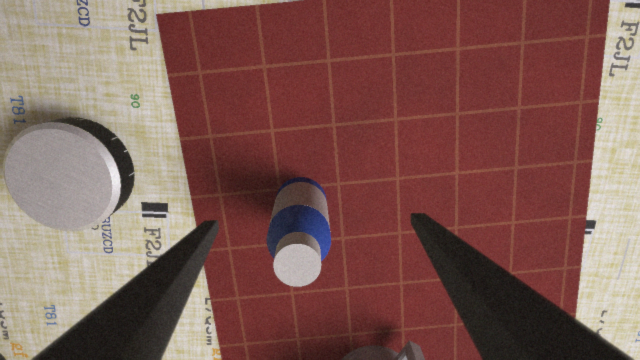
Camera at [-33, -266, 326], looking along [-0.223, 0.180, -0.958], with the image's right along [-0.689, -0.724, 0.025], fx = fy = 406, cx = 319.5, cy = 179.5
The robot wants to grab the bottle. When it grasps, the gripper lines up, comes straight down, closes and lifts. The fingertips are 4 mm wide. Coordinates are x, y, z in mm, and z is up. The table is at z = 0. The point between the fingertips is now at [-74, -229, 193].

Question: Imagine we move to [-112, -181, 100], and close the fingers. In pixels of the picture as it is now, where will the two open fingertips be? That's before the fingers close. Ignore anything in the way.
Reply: [243, 257] and [353, 253]

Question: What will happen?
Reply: It's held firmly, and lifts cleanly.

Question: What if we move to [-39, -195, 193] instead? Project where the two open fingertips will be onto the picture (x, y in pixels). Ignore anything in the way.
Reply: [76, 220] and [272, 213]

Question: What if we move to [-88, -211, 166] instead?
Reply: [227, 248] and [384, 243]
